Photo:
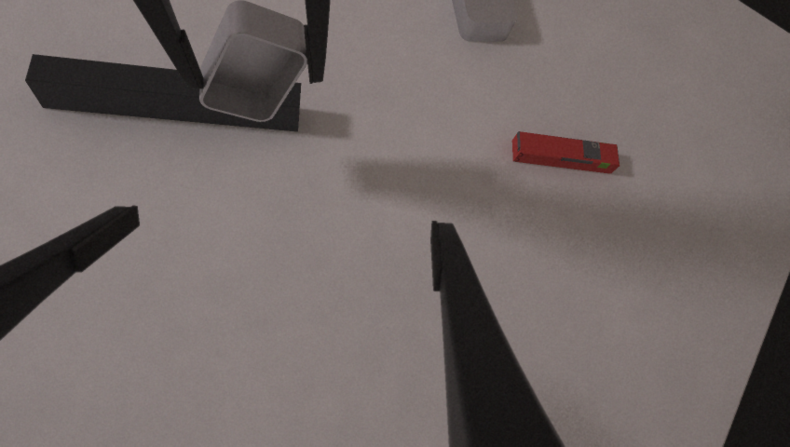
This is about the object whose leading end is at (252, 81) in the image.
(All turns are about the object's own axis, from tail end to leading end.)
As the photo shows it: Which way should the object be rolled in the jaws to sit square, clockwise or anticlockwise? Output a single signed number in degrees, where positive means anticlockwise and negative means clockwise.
29
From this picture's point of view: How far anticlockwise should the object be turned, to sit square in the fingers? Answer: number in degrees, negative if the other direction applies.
29
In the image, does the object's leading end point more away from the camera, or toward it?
toward
